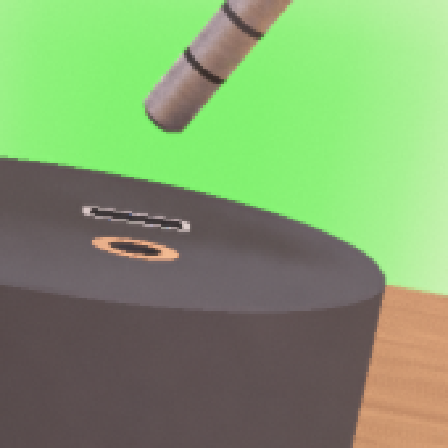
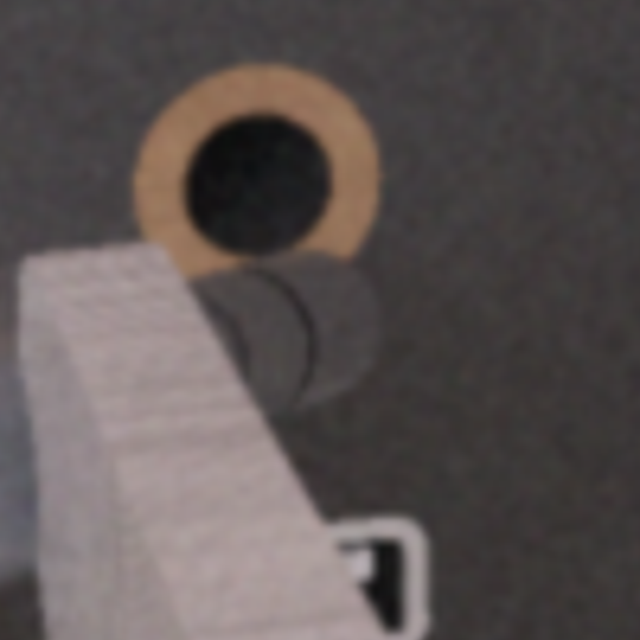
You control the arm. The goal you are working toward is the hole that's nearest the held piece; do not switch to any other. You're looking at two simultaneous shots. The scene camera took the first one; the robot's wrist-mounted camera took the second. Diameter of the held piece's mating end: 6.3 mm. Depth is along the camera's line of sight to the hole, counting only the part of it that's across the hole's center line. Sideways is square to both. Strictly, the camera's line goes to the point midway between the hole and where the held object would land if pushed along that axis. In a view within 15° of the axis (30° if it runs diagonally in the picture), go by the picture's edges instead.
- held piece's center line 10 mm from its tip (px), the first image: [208, 61]
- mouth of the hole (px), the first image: [135, 248]

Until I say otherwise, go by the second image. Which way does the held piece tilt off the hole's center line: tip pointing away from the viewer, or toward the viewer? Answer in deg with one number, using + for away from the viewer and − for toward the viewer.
+25
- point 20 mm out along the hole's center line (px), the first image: [162, 91]
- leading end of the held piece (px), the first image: [158, 121]
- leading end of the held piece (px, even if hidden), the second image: [316, 320]
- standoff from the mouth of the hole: 0.016 m

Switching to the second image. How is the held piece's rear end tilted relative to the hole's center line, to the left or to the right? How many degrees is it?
20° left
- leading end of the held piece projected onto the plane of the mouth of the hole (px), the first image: [136, 246]
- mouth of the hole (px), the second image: [257, 185]

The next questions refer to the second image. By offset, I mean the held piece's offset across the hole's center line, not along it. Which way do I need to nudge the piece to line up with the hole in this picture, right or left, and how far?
Right, 1 mm

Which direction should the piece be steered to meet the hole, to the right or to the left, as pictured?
It should be steered to the right.

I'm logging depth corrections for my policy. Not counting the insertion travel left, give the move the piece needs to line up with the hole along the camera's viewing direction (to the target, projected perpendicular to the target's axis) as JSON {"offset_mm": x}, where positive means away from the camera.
{"offset_mm": -1}

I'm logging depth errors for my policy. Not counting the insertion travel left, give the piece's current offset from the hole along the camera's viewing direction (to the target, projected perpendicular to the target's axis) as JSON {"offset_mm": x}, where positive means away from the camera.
{"offset_mm": 1}
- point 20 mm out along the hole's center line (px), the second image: [336, 316]
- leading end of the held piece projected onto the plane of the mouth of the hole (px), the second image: [254, 215]
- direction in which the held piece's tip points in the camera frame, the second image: [0.44, -0.16, 0.88]

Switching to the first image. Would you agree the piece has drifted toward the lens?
No
